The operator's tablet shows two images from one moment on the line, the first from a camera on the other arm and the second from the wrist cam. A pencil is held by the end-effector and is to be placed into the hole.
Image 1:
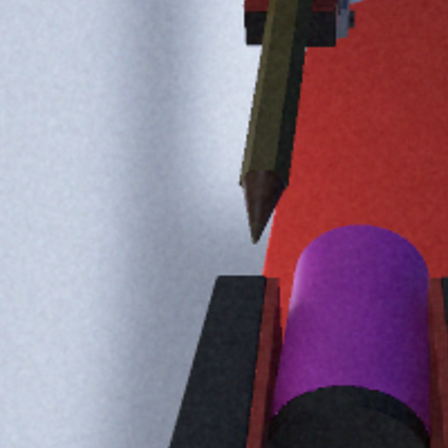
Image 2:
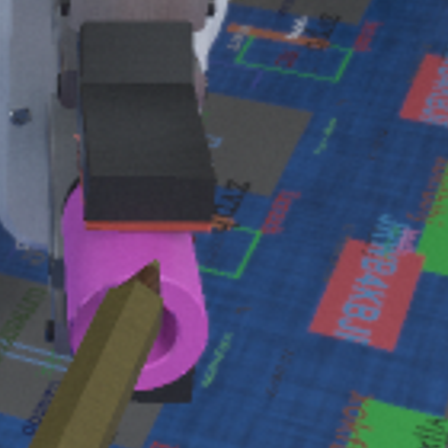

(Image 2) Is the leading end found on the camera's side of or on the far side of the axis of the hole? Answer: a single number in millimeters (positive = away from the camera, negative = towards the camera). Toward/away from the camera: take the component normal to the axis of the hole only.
-18.5

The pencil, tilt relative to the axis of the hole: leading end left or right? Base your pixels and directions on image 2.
Right

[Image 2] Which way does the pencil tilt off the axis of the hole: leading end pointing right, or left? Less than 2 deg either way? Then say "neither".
Right
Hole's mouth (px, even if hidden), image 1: (362,279)
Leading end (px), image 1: (254,242)
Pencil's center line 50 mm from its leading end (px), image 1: (284,46)
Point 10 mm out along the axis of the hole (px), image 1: (364,244)
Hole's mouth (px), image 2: (138,335)
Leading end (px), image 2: (156,262)
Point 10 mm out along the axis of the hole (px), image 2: (143,371)
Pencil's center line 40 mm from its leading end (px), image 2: (82,420)
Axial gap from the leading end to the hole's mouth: 10.0 mm
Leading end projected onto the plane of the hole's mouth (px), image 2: (150,228)
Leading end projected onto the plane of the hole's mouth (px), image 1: (246,276)
